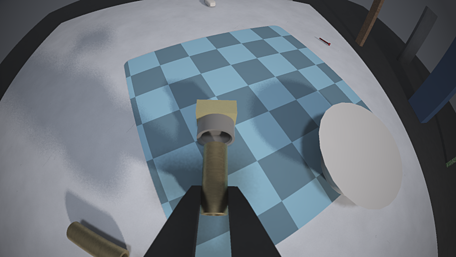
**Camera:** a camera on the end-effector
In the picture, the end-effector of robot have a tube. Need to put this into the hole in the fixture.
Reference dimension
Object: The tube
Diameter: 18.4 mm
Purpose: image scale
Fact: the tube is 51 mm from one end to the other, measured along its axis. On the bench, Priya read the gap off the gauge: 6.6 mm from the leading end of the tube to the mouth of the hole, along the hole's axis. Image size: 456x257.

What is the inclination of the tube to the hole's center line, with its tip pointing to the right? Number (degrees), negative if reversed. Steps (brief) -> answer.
Tip at (215, 146)
50 mm back along its center line: (214, 213)
If it were straight, that would be at (214, 212)
The difference has a component of 0.2 px to the left
At about 1.49 px/mm, that's 0.2 / 1.49 = 0.1 mm
Its tail end leans asin(0.1 / 50) = 0° that way
So: 0
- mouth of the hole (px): (215, 139)
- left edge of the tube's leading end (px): (203, 146)
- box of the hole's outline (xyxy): [200, 131, 230, 145]
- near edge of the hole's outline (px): (215, 131)
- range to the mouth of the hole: 14.6 cm
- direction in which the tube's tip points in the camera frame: [0.01, -0.85, 0.53]
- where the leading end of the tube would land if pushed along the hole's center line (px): (215, 139)
